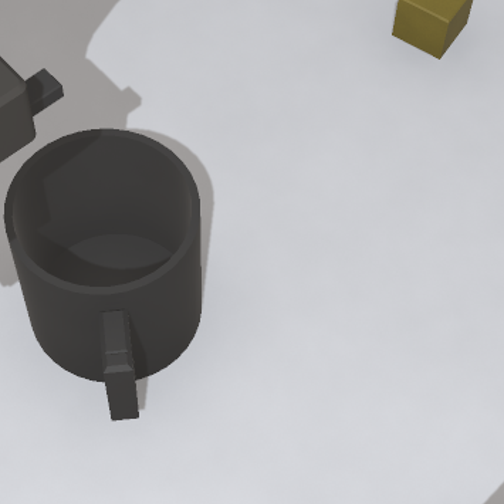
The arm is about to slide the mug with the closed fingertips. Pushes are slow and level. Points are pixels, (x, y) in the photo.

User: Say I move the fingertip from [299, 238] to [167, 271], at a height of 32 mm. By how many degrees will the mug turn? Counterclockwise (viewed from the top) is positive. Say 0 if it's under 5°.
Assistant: 0
